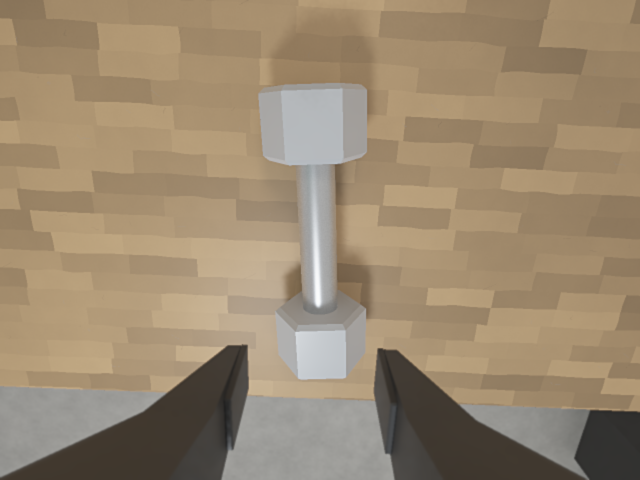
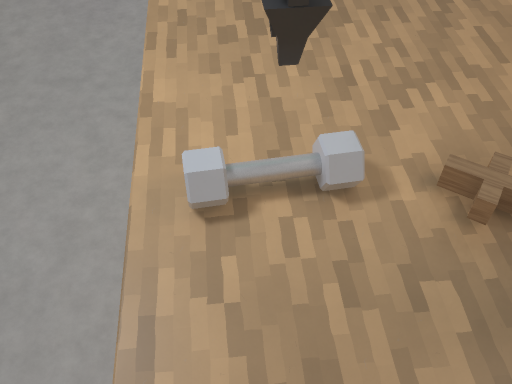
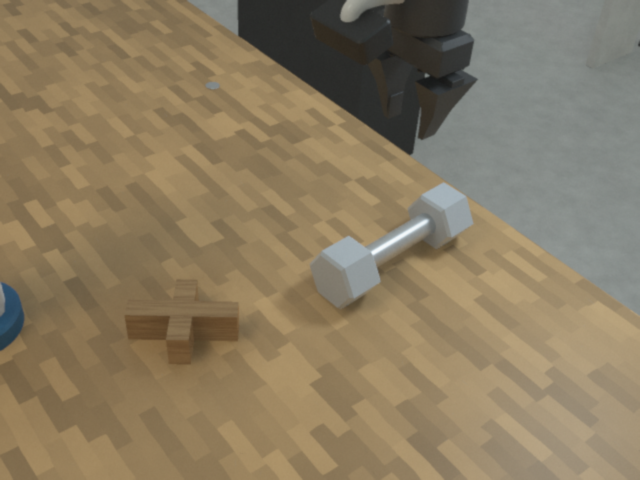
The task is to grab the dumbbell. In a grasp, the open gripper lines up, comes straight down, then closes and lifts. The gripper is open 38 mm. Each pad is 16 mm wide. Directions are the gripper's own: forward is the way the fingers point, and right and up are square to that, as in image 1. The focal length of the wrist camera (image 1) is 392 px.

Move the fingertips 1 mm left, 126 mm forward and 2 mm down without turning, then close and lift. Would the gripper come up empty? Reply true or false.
true

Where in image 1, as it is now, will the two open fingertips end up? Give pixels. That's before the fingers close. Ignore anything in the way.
(283, 237) and (345, 239)
